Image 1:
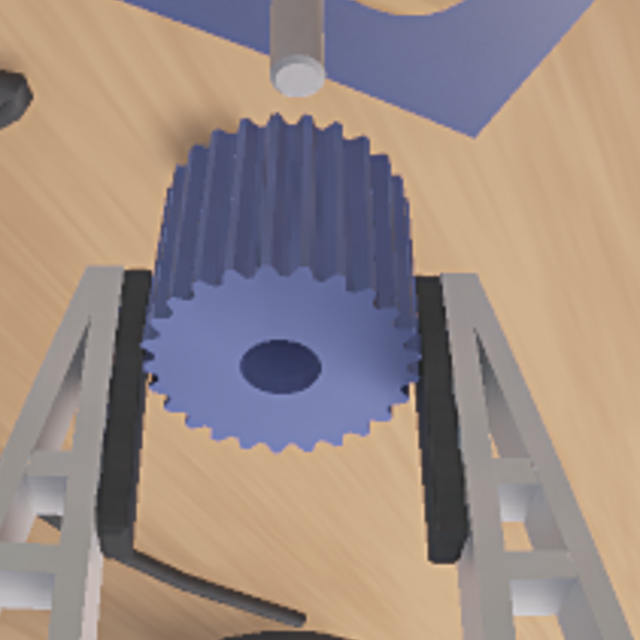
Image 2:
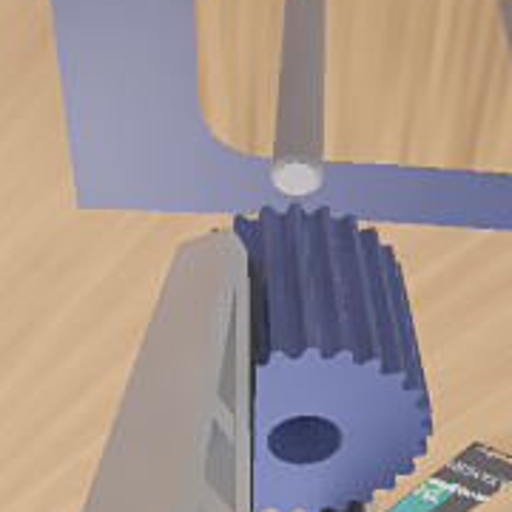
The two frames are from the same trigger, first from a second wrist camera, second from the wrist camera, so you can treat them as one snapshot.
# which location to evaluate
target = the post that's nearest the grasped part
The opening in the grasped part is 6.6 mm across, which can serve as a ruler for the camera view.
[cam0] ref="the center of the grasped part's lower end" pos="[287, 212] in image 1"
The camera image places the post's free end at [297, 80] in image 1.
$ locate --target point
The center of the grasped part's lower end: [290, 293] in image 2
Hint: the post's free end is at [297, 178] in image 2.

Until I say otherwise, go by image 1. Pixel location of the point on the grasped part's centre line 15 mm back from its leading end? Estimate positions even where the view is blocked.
[282, 329]

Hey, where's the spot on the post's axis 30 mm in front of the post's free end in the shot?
[299, 306]

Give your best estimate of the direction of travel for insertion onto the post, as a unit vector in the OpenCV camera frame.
[0.00, -0.81, 0.59]

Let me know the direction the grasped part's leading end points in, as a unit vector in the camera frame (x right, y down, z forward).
[0.03, -0.73, 0.68]

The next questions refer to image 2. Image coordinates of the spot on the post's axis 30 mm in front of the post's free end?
[287, 384]

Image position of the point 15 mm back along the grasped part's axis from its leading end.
[301, 405]

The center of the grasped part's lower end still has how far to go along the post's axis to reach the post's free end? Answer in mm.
19.4 mm

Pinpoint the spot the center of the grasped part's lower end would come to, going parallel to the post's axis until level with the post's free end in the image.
[296, 170]

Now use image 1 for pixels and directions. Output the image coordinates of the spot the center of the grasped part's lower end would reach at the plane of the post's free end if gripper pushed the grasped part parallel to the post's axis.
[287, 77]

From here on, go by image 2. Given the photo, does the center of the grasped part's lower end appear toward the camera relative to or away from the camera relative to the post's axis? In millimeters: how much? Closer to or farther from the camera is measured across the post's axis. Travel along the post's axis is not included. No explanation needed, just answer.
toward, 1.2 mm

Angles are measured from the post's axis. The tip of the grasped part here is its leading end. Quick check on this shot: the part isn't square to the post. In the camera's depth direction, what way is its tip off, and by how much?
Away from the camera, 5°

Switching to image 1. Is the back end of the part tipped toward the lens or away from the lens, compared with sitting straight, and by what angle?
Toward the lens, 7°

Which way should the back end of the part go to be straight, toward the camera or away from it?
Away from the camera, by 7°.

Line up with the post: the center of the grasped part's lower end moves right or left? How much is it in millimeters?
right, 1.1 mm

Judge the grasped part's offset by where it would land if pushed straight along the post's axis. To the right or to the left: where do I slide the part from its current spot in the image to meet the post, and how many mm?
To the right, 1.1 mm
